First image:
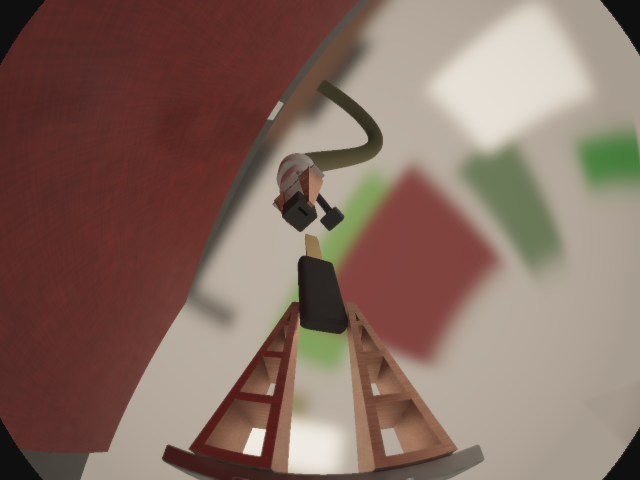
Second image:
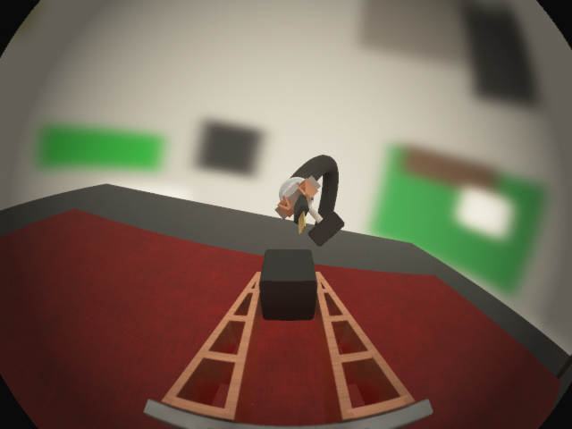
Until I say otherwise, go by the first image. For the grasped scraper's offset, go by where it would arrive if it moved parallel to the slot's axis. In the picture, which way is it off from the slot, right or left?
right
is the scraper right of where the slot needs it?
yes
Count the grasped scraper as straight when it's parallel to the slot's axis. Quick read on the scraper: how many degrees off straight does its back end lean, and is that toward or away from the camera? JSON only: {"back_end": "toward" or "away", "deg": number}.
{"back_end": "toward", "deg": 3}
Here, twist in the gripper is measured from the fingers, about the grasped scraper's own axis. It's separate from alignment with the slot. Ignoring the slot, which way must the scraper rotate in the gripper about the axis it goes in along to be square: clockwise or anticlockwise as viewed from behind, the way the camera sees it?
anticlockwise
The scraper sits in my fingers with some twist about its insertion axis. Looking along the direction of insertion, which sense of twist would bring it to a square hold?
Counterclockwise
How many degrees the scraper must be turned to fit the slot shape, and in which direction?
26° clockwise
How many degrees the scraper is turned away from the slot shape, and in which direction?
26° counterclockwise
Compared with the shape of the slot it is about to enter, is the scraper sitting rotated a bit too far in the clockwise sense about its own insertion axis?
No
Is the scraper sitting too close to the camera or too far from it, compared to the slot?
Too close
